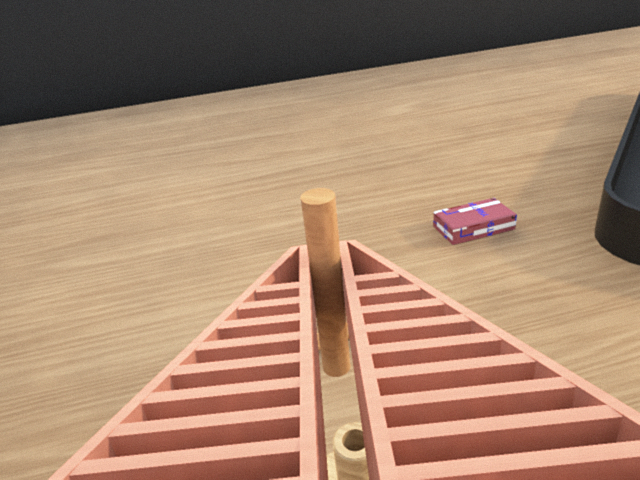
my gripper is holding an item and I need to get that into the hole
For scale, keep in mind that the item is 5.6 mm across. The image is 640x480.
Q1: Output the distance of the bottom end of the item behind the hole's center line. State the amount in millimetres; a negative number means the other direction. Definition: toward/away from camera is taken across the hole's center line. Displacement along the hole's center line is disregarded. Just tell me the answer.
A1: 0

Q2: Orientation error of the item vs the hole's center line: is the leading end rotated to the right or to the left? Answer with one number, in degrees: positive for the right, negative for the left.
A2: 0

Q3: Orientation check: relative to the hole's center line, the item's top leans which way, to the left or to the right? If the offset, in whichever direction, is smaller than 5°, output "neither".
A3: neither

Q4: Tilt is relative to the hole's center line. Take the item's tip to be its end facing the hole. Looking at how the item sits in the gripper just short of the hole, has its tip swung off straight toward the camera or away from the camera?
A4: Its tip has swung 2° away from the camera.

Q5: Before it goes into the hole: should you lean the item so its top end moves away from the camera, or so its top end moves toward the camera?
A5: away
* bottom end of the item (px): (336, 366)
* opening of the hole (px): (355, 440)
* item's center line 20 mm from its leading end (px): (328, 289)
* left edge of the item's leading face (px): (322, 367)
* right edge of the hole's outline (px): (368, 438)
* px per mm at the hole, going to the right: 4.4
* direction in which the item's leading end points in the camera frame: [0.09, 0.84, 0.54]
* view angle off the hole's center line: 38°
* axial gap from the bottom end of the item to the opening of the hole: 23 mm
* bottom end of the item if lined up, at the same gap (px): (348, 364)
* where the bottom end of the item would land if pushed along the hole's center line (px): (344, 441)
